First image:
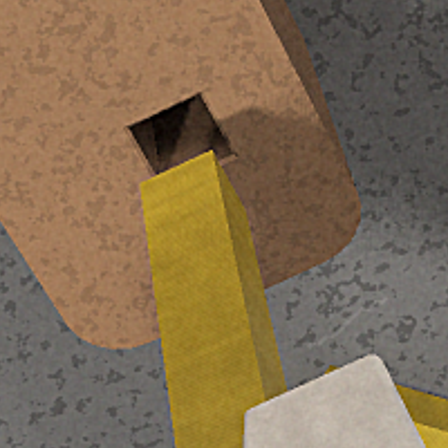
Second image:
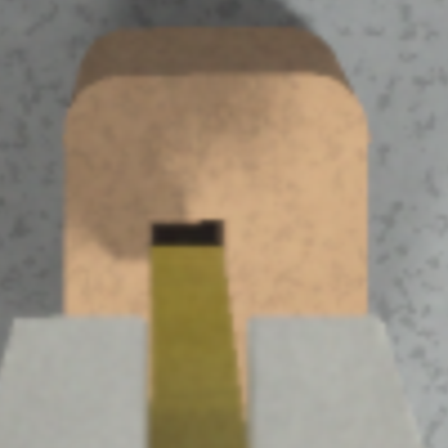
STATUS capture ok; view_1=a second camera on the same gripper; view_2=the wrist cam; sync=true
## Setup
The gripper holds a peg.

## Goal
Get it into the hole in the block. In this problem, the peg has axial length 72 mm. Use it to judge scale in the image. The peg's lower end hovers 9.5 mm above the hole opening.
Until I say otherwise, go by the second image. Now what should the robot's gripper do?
It's lined up and straight, so slide it straight in.
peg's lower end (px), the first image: [192, 196]
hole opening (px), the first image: [181, 142]
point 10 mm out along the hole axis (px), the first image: [192, 199]
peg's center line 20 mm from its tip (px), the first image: [218, 331]
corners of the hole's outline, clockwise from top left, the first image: [128, 129], [200, 95], [233, 156], [163, 189]
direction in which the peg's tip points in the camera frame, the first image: [-0.14, -0.44, 0.89]
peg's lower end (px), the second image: [187, 281]
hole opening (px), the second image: [187, 256]
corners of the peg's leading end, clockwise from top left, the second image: [151, 246], [223, 246], [223, 316], [151, 317]
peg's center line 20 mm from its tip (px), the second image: [190, 344]
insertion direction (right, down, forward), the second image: [0.00, -0.10, 0.99]
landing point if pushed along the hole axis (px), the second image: [186, 256]
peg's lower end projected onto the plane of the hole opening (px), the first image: [182, 142]
